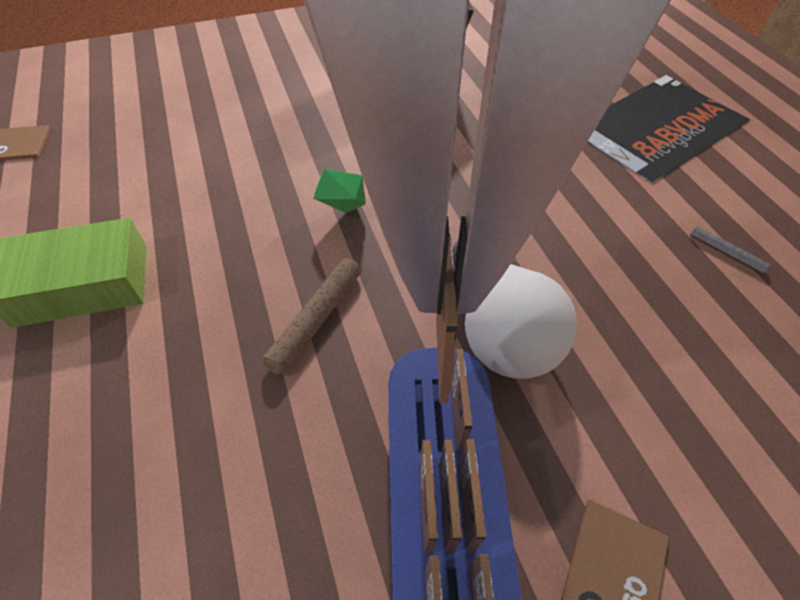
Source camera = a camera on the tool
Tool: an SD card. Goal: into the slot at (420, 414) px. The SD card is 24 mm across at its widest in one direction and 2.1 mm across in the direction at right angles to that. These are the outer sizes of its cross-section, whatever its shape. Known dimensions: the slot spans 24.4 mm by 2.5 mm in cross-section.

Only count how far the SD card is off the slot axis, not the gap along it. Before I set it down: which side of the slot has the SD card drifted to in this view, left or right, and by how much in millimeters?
Right, 4 millimeters

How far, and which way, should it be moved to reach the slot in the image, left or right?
4 mm left

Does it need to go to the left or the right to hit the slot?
left

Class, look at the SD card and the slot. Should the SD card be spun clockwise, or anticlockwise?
anticlockwise

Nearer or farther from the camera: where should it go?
farther

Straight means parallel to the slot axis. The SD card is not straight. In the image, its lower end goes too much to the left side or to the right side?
right
